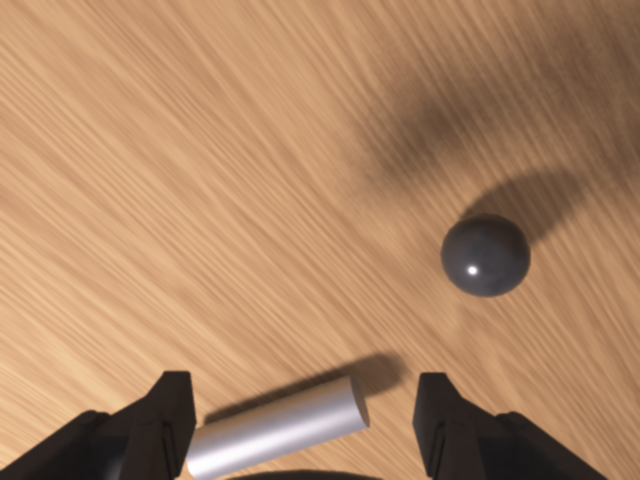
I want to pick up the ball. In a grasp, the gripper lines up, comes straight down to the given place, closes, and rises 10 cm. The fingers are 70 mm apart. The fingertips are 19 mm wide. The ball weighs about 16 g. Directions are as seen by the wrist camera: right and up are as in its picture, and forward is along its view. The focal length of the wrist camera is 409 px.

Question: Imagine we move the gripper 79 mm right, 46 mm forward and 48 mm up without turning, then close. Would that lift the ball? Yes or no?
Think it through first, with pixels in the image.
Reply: Open fingertips: [412, 244] and [573, 246]
Their height above the table: 20 mm
Way in: clear.
The fingers overlap it by 17 mm from their tips.
Width at the pads: 36 mm
Once gripped, the pads press on it about 10° from head-on.
Weight: about 16 g
Center of mass: [484, 255], 5 mm horizontally from the middle of where it's gripped
The pads can hold that.
Answer: Yes
